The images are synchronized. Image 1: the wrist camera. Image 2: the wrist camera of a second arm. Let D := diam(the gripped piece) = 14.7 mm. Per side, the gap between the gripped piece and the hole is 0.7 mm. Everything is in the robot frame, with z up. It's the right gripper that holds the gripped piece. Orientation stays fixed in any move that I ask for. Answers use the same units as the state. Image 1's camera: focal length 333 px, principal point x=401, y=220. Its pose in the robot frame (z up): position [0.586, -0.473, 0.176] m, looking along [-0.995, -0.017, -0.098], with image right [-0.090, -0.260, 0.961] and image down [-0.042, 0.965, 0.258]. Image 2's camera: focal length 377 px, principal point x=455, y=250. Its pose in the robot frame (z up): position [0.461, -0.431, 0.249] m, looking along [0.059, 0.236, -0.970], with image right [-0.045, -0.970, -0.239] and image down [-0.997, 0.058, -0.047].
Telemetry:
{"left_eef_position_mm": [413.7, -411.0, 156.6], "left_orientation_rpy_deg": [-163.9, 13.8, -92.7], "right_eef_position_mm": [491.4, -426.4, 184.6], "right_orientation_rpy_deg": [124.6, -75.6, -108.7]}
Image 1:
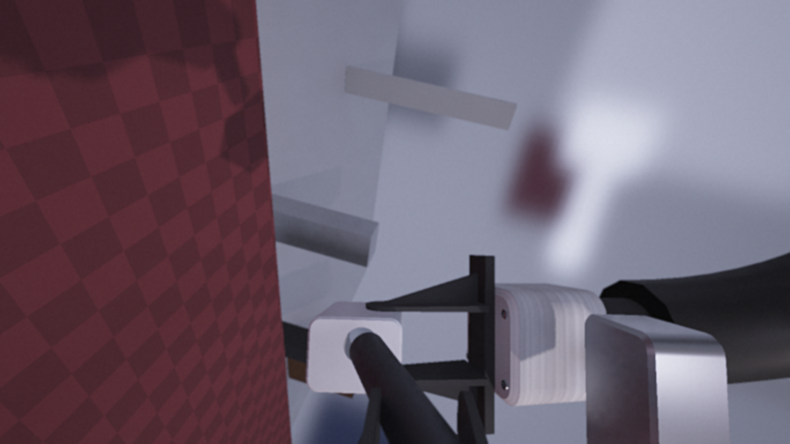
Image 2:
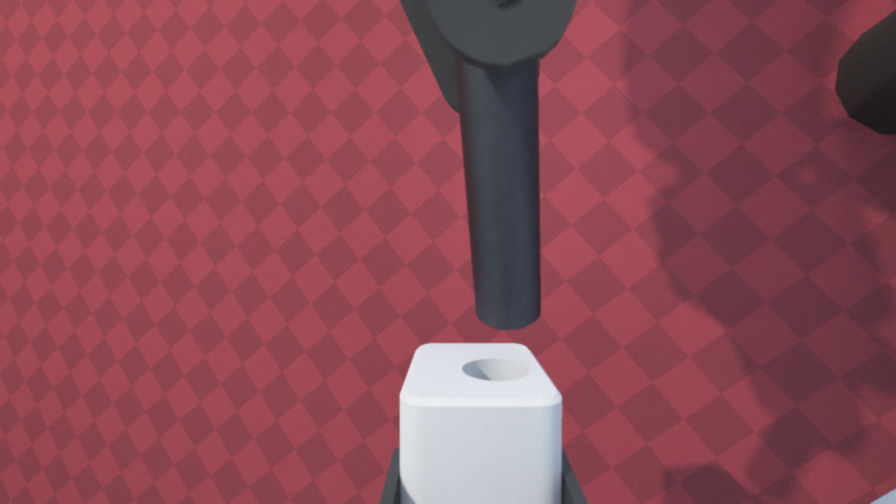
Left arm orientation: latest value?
[-163.9, 13.8, -92.7]
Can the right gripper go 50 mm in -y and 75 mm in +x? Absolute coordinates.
[566.4, -476.4, 184.6]
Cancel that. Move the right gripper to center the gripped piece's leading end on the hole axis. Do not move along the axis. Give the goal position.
[491.8, -423.1, 181.6]
